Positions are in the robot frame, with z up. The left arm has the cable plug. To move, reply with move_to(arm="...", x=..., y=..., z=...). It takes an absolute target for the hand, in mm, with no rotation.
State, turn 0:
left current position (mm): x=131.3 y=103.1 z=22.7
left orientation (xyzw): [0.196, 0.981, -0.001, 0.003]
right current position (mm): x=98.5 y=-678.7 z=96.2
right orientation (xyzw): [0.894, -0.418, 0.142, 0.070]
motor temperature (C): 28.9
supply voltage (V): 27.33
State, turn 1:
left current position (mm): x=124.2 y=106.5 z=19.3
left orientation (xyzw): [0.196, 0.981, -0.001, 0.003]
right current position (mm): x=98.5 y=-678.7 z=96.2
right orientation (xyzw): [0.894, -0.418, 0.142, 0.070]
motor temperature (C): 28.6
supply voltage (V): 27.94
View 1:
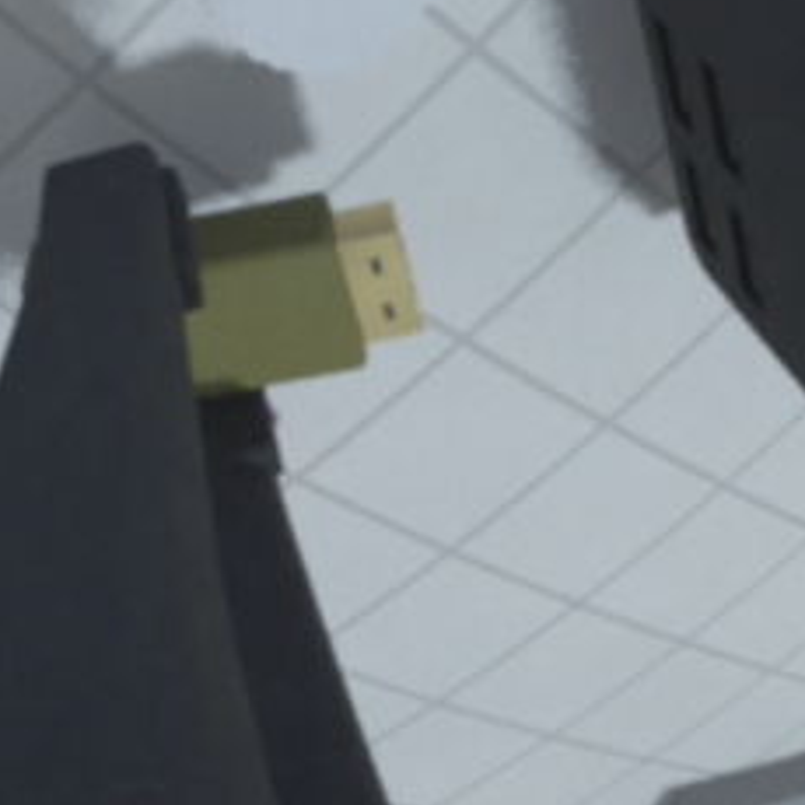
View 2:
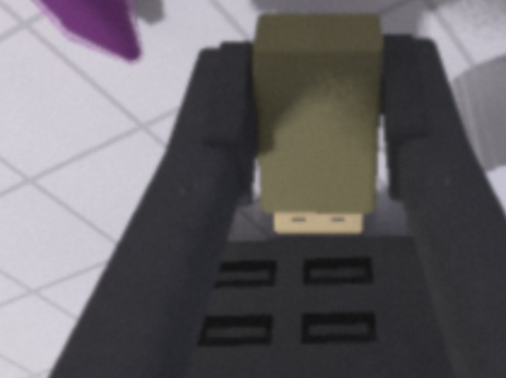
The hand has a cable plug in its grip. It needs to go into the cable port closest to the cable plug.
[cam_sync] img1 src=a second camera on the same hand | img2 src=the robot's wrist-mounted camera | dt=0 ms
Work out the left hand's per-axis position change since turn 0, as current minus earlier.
x=-7.1 y=3.4 z=-3.4
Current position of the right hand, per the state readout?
x=98.5 y=-678.7 z=96.2
